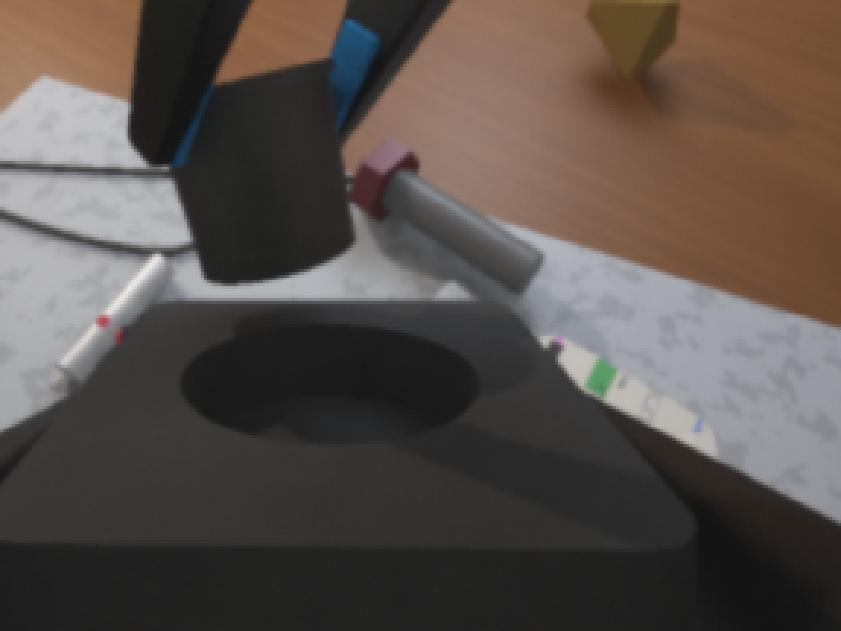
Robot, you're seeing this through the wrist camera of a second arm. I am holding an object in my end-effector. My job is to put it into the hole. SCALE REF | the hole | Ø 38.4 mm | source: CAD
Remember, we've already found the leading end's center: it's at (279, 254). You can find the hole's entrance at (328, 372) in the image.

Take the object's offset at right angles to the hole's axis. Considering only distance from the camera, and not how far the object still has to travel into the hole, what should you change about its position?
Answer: Move it closer to the camera
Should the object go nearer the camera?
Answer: Yes
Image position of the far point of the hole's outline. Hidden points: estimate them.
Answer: (323, 324)
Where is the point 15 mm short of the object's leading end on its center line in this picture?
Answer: (257, 164)
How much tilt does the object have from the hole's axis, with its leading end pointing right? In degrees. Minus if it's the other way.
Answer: 13
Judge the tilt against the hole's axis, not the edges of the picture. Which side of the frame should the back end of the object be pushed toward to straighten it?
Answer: Right
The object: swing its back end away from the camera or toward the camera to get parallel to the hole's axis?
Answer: away
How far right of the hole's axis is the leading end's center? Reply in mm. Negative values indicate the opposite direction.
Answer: -6.8
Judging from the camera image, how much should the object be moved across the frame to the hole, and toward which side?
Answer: 6.8 mm toward the right
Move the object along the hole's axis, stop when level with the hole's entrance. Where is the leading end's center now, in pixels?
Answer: (280, 322)
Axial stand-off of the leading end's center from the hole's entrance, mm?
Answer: 10.8 mm
